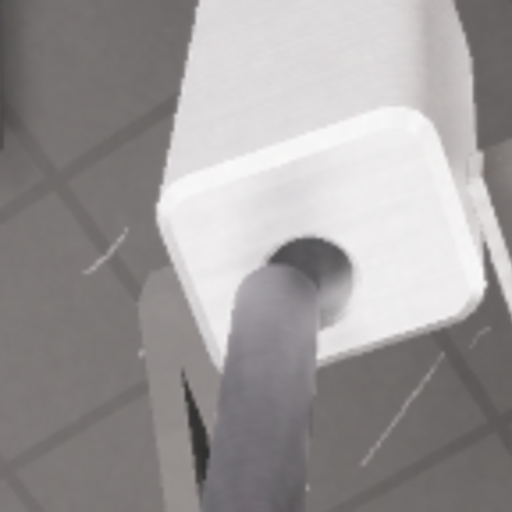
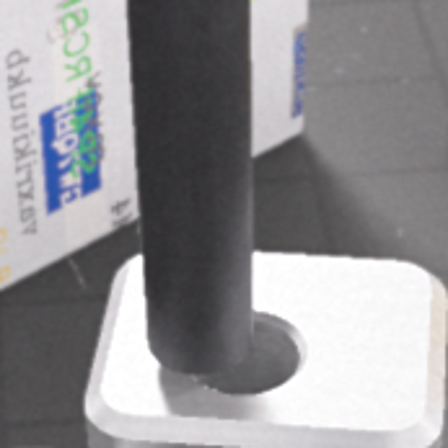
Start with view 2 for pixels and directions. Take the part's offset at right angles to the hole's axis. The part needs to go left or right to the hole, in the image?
Right
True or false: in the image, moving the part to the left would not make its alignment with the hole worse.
False
